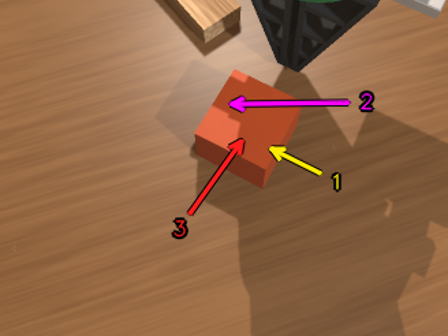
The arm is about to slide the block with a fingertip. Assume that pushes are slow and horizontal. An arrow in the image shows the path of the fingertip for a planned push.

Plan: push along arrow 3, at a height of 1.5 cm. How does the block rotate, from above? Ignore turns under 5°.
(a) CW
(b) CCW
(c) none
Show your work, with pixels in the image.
The push goes from (190, 213) to (241, 141).
In the image, it goes mostly up.
The center of mass is at (248, 129).
The push's line passes through the center of mass.
Pushing up, through the center of mass, slides it with almost no turn.
Answer: c
